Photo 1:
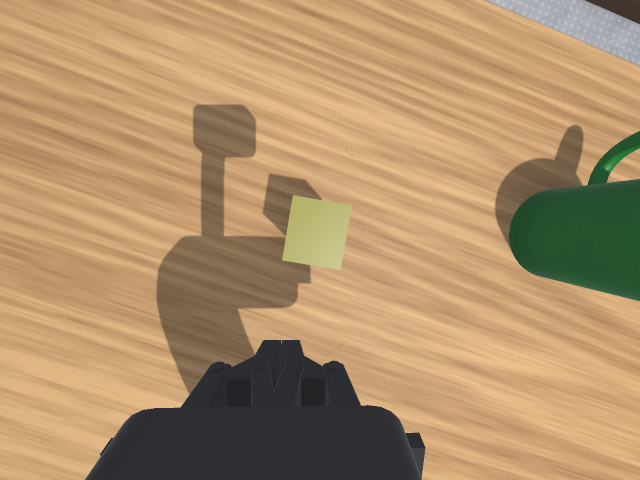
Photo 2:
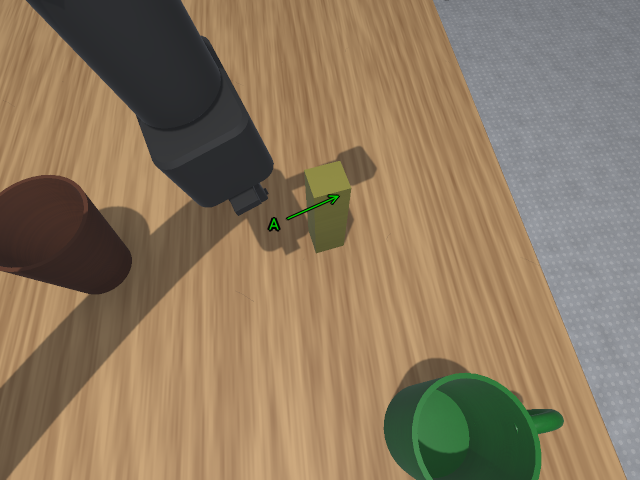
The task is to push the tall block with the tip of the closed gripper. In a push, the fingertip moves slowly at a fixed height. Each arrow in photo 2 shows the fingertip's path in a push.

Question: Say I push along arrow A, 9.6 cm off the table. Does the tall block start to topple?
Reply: Yes.
